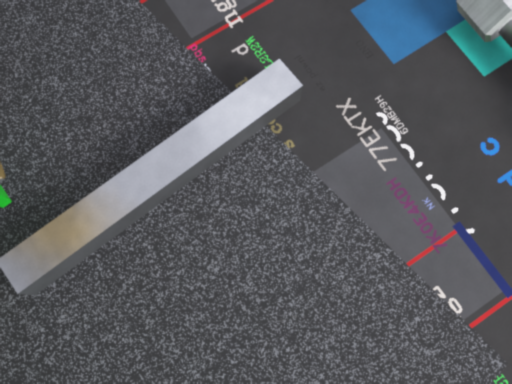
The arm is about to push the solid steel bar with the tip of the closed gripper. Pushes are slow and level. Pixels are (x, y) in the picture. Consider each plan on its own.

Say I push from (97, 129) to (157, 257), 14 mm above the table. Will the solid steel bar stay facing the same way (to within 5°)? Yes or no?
No

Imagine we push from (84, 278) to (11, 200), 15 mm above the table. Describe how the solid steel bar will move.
It slides, and turns clockwise by about 25° (seen from above).

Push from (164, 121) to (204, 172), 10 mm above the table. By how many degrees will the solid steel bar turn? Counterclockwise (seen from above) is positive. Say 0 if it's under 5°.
-19

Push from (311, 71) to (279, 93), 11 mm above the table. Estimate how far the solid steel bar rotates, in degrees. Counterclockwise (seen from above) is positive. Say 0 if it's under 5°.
0

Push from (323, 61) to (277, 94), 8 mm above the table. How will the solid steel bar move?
It slides along with almost no turn.
